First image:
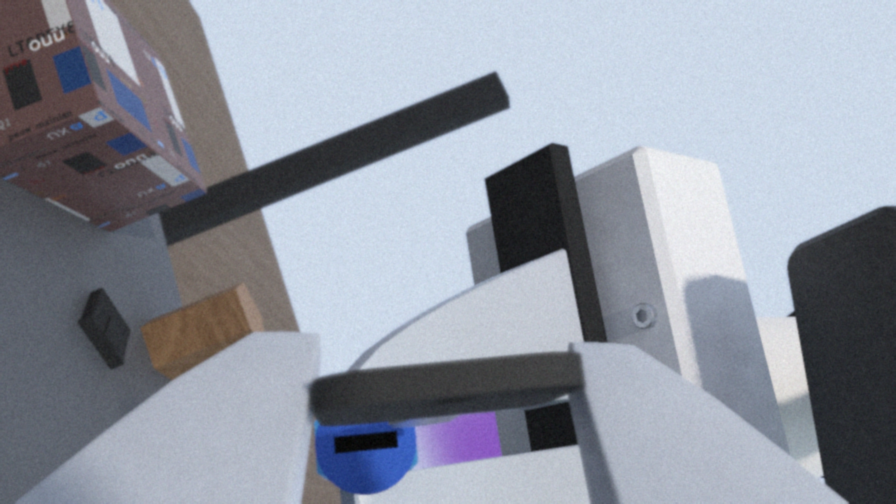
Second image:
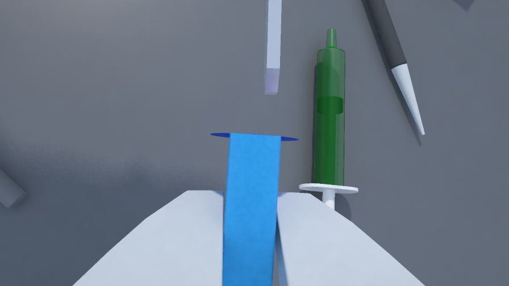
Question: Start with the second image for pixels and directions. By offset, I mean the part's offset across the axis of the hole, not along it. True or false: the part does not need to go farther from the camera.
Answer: False

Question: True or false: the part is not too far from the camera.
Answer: True

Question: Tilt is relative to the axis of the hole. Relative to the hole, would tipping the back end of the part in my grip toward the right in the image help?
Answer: Yes

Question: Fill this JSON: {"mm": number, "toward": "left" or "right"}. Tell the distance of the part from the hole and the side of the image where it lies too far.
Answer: {"mm": 2.1, "toward": "right"}

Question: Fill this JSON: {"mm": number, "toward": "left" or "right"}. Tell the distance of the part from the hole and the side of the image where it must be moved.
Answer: {"mm": 2.1, "toward": "left"}
